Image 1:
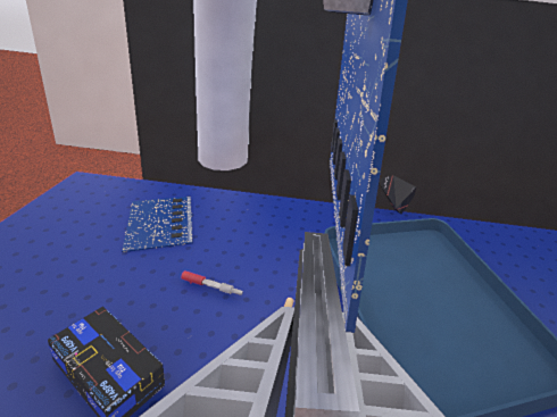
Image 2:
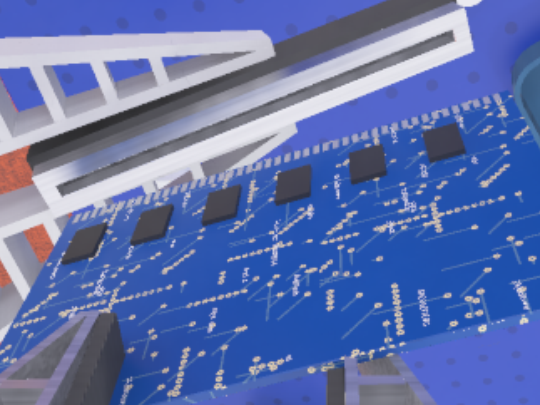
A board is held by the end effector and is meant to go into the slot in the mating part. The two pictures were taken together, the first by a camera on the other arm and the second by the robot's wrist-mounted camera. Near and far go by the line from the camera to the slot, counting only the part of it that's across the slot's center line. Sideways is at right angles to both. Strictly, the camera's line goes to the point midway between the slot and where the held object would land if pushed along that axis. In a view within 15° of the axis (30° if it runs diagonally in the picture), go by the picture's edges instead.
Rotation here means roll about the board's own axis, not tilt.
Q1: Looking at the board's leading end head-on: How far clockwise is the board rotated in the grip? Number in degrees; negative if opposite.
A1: 17.0
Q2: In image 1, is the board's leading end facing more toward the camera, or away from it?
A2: away
